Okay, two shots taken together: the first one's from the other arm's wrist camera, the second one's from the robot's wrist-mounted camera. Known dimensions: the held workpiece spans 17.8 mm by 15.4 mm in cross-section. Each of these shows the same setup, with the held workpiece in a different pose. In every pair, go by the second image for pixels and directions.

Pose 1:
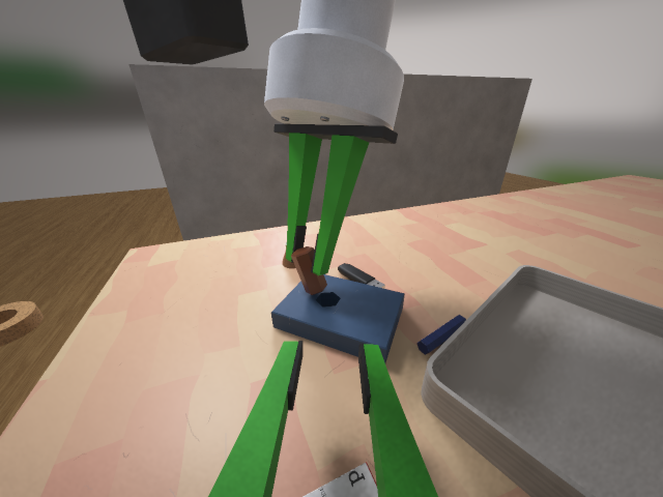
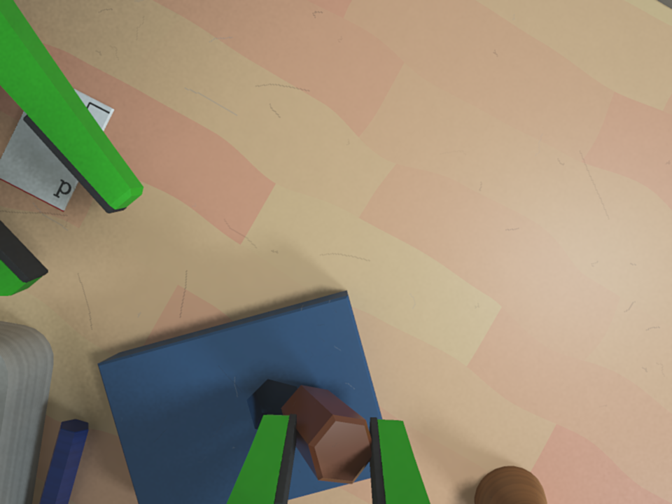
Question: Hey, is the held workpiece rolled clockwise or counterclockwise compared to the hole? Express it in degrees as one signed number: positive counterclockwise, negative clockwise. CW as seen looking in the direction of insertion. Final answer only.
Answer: 0.1
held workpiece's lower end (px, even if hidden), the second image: [307, 411]
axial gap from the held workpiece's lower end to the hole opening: 0.0043 m

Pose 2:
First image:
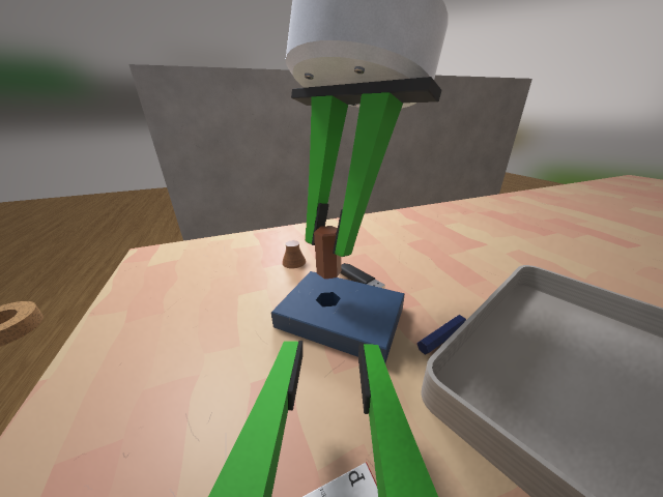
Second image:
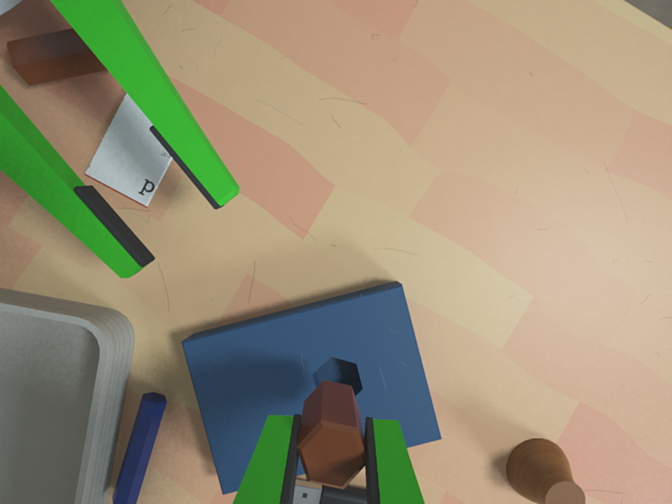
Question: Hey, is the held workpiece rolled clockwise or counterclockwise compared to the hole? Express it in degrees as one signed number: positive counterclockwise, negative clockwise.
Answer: 3.2
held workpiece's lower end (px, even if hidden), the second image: [332, 405]
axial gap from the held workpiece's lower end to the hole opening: 0.0239 m

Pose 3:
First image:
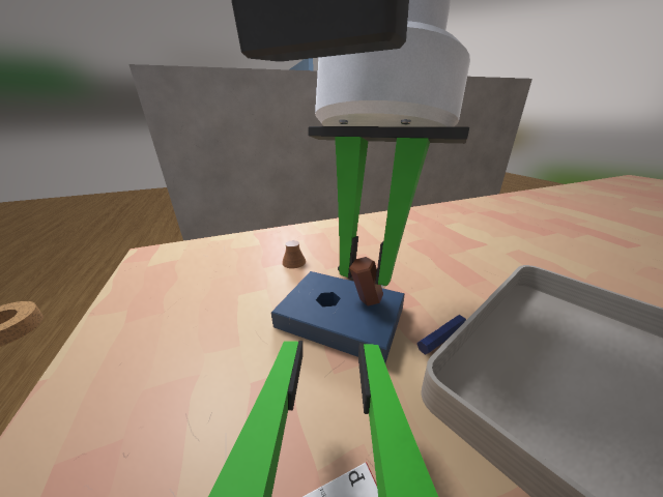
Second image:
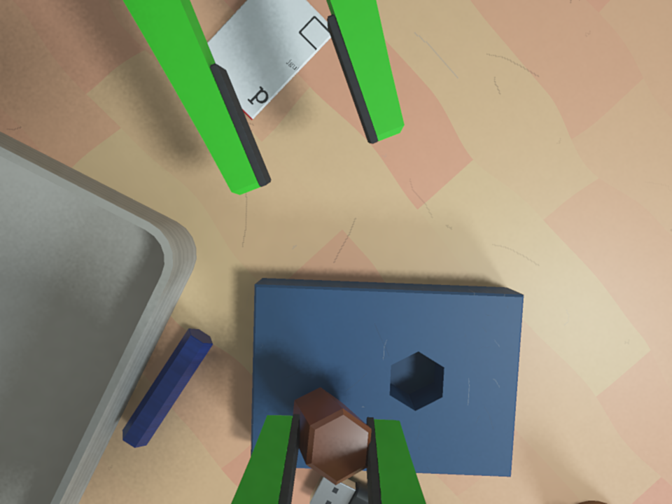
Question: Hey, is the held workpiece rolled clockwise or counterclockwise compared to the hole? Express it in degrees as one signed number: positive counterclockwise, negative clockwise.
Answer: -4.9
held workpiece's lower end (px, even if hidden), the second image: [316, 415]
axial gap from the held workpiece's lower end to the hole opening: 0.0023 m
